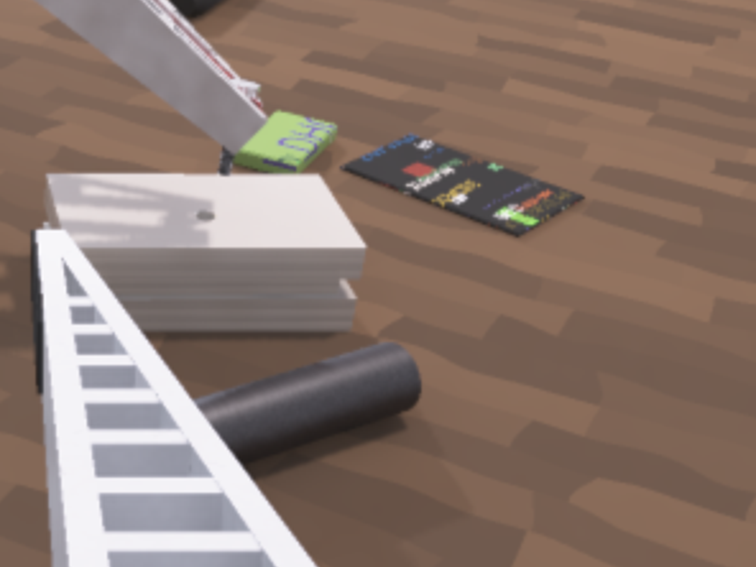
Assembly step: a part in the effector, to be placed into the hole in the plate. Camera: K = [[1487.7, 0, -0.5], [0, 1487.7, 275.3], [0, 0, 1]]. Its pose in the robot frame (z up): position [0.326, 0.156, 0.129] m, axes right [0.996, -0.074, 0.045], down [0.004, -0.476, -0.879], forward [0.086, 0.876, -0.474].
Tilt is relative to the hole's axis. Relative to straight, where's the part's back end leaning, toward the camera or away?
It's leaning away from the camera.
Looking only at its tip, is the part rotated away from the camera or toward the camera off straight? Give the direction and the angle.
Toward the camera, 10°
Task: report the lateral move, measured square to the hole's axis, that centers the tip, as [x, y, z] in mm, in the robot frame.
[-2.6, 0.5, 0.0]
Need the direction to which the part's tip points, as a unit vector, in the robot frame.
[-0.11, -0.15, -0.98]
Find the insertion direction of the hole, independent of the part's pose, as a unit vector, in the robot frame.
[0.00, 0.00, -1.00]
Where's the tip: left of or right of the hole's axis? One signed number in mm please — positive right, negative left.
3
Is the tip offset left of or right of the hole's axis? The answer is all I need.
Right
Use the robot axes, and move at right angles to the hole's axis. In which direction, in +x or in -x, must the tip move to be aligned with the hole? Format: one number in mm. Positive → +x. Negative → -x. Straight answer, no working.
-3
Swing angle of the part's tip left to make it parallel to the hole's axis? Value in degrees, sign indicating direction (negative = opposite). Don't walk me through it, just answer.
-4
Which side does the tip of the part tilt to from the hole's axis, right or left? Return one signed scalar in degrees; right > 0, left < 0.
-4
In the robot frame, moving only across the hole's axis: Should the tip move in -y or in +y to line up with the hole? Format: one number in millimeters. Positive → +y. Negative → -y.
0
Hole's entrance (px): (205, 215)
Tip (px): (223, 174)
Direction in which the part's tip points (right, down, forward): [-0.15, 0.93, 0.32]
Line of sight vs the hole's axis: 65°
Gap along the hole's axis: 10 mm
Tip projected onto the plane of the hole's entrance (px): (218, 216)
